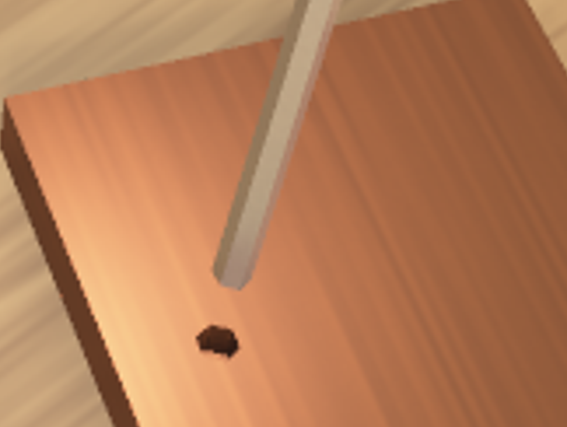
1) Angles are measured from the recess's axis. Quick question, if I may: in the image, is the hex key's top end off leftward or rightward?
It is off 4.5° rightward.

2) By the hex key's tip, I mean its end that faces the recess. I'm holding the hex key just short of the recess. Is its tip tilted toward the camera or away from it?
Toward the camera.
